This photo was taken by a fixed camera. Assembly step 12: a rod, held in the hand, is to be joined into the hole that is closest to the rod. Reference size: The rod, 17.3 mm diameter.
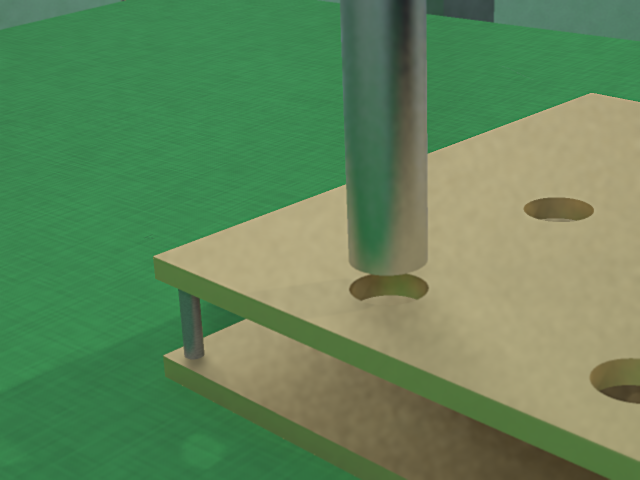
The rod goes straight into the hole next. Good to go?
Yes. It's lined up and straight, so guide it straight in.
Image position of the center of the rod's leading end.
[388, 259]
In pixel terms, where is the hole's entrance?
[388, 288]
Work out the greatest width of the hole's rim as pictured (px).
79 px
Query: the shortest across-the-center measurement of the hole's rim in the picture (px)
33 px
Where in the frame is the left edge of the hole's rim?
[349, 288]
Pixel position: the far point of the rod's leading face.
[387, 243]
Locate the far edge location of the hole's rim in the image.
[388, 272]
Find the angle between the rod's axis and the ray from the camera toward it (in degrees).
66°
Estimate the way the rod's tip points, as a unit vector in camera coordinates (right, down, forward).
[0.04, 0.92, 0.38]
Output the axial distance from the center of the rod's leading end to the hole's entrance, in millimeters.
6.9 mm
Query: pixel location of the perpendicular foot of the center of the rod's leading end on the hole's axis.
[388, 259]
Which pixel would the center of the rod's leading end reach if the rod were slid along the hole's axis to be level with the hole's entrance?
[388, 288]
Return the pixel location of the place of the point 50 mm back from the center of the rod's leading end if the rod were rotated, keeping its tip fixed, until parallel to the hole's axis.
[383, 32]
